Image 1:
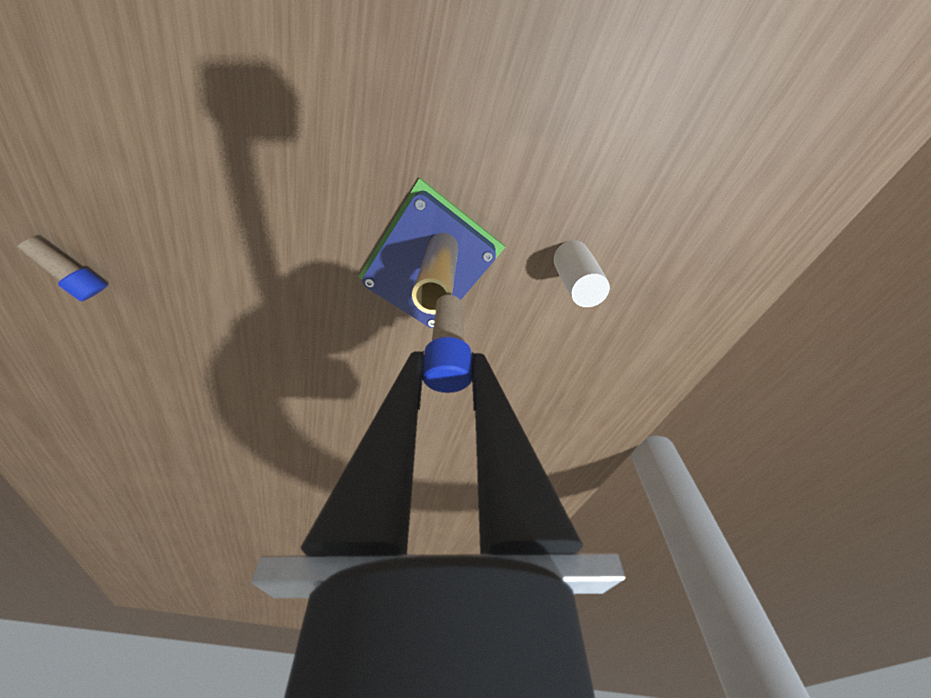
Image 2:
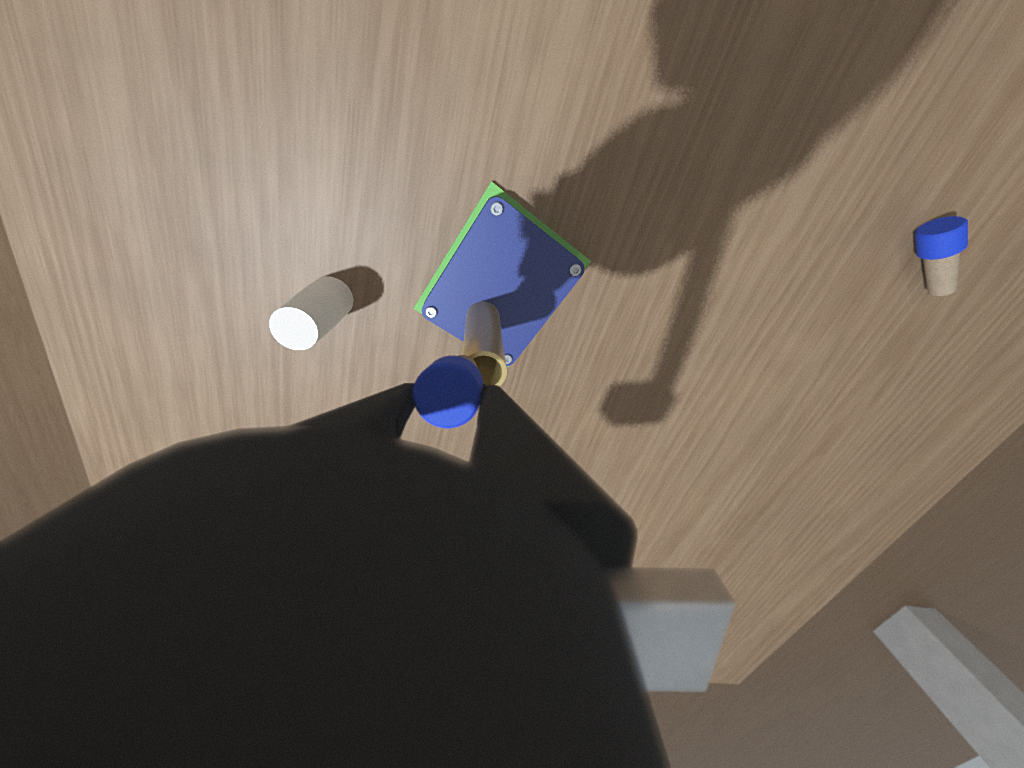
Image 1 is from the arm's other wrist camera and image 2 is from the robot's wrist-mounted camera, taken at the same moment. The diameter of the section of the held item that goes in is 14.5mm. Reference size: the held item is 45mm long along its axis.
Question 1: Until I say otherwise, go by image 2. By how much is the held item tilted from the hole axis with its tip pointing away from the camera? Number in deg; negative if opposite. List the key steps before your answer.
Tip at (462, 369)
30 mm back along its center line: (452, 385)
If it were straight, that would be at (459, 409)
The difference has a component of 21.4 px toward the camera
At about 2.53 px/mm, that's 21.4 / 2.53 = 8.5 mm
Its tail end leans asin(8.5 / 30) = 16° that way, so its tip points away from the camera
Answer: 16
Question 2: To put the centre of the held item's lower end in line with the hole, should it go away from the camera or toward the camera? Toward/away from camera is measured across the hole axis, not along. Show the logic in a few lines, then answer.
Image 2: tip at (462, 369), hole at (483, 372)
Image 1: tip at (448, 303), hole at (431, 296)
Let g be the gap along the axis, d the offset away from image 2's camera, and s the offset to the right in image 2
s ≈ -8.7 mm
In image 2 it looks -1.2 mm out along the axis: 0.46 g + 0.89 d + 0.05 s = -1.2
In image 1 it looks 1.3 mm out along the axis: 0.48 g - 0.87 d + 0.14 s = 1.3
Solving: g = 1.9 mm, d = -1.8 mm
Answer: Away
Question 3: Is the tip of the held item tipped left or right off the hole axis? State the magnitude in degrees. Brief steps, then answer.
Tip at (462, 369)
30 mm back along its center line: (452, 385)
If it were straight, that would be at (459, 409)
The difference has a component of 6.8 px left
At about 2.99 px/mm, that's 6.8 / 2.99 = 2.3 mm
Its tail end leans asin(2.3 / 30) = 4° that way, so its tip points right
Answer: 4° right
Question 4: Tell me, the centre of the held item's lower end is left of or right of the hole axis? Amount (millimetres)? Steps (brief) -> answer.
Tip at (462, 369), hole at (483, 372)
Gap along the axis ≈ 1.9 mm
Pushed straight in, it lands at (463, 367)
Its miss has a component of 21.0 px left
Scale that way ≈ 2.41 px/mm
Offset = 21.0 / 2.41 = 8.7 mm
Answer: 8.7 mm left
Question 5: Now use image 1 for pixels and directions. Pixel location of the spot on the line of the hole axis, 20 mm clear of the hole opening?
(426, 317)
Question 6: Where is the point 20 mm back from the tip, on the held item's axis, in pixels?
(448, 335)
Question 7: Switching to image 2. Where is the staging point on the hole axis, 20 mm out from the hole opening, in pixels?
(484, 396)
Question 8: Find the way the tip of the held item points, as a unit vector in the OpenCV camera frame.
[-0.02, -0.22, 0.98]
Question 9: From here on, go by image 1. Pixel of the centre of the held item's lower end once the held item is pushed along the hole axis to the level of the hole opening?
(449, 302)
